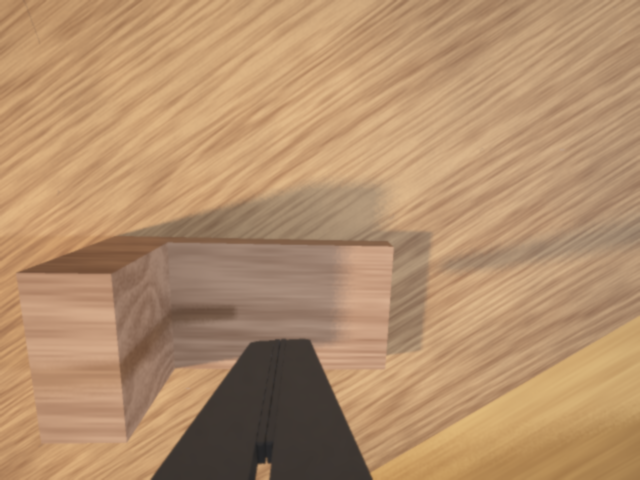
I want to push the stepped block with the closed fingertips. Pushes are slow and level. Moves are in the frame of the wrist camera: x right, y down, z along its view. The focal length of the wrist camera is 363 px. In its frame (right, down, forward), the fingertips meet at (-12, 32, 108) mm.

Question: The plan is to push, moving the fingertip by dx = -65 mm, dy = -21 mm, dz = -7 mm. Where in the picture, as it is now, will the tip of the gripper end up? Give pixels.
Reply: (44, 278)

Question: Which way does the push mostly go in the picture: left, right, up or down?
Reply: left

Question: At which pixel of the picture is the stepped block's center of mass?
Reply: (195, 314)

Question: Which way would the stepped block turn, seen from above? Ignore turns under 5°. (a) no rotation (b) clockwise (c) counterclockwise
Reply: c

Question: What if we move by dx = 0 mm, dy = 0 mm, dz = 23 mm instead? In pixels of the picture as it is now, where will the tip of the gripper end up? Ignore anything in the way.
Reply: (287, 327)

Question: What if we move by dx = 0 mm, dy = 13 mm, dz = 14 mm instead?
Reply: (285, 371)
